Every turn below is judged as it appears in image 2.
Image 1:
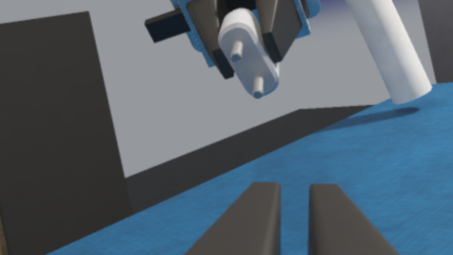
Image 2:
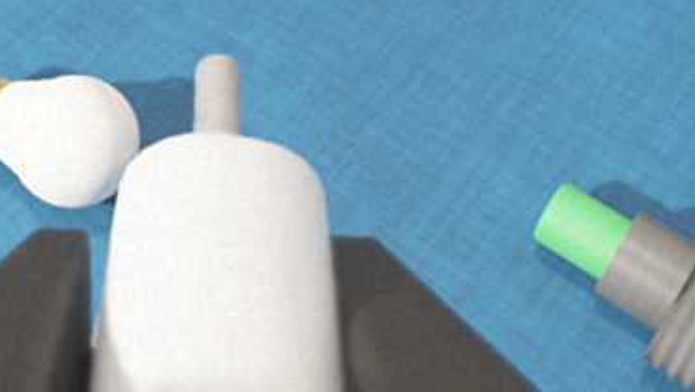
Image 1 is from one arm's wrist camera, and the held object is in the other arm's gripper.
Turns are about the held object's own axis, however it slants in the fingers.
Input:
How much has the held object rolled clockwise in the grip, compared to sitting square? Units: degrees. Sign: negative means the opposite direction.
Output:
9
